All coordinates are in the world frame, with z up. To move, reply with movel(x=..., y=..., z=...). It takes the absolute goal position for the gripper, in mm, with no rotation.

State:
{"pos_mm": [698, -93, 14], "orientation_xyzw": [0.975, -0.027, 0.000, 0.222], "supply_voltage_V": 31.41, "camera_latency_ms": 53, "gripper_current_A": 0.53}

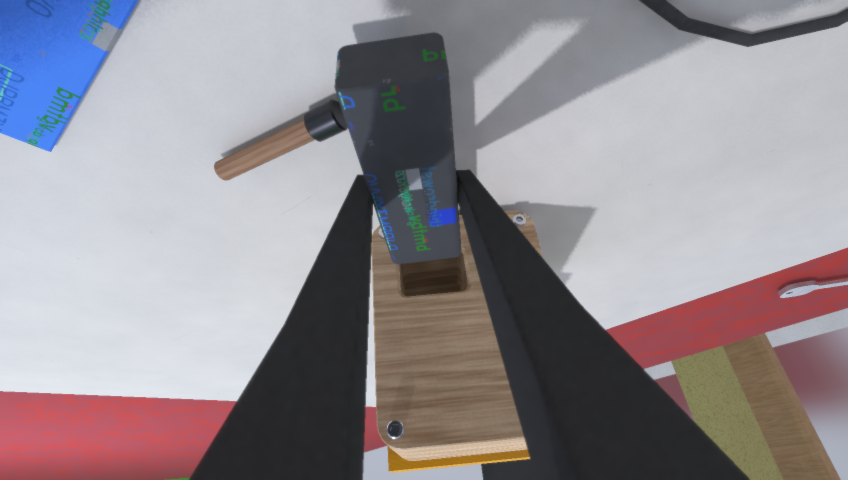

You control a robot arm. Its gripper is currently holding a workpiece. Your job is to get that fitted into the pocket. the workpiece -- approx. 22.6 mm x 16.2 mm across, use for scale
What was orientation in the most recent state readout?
[0.975, -0.027, 0.000, 0.222]

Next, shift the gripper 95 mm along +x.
movel(x=793, y=-93, z=14)
